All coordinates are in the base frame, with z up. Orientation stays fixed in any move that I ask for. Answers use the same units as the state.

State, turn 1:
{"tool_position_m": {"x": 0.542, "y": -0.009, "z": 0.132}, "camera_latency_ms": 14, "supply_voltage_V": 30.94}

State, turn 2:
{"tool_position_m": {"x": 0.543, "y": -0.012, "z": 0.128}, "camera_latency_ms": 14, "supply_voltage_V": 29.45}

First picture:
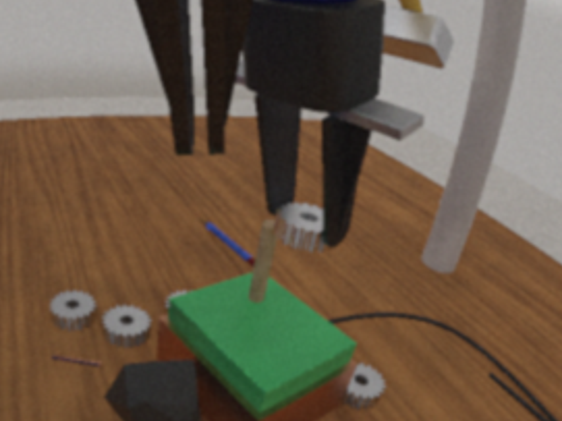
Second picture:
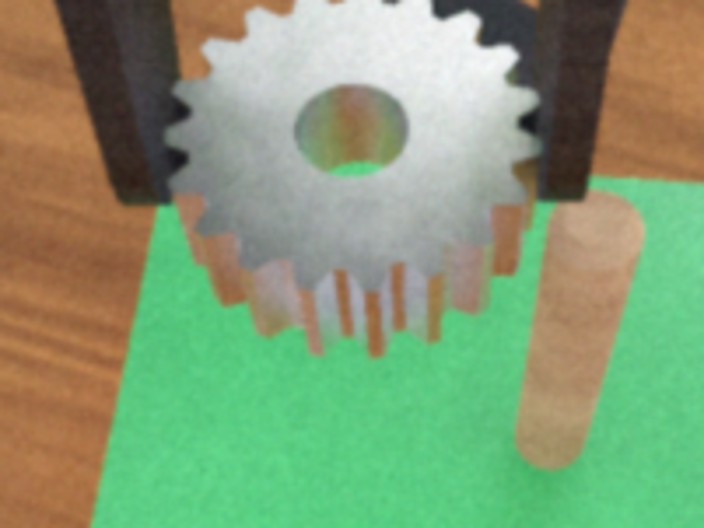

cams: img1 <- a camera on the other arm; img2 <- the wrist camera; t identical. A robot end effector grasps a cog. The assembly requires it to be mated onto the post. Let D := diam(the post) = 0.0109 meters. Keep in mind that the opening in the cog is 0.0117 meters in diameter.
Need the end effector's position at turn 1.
{"x": 0.542, "y": -0.009, "z": 0.132}
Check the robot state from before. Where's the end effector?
{"x": 0.543, "y": -0.012, "z": 0.128}
